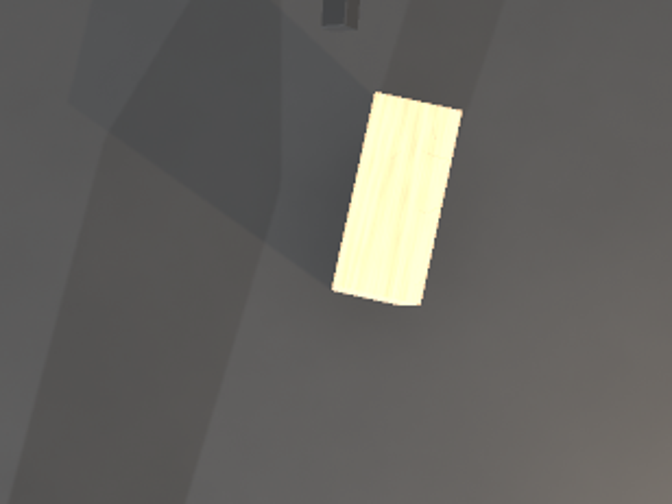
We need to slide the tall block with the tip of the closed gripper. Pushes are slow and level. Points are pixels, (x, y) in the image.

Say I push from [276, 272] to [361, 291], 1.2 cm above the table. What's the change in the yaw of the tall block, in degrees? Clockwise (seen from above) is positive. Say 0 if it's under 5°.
-22
